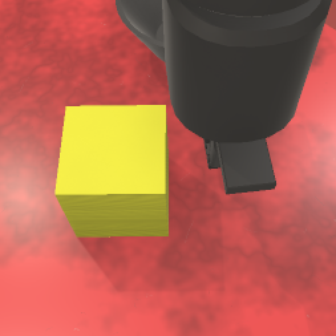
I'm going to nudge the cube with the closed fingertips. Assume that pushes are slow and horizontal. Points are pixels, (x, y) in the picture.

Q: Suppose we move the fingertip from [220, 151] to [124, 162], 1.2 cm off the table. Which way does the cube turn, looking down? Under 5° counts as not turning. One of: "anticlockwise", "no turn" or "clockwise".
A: anticlockwise
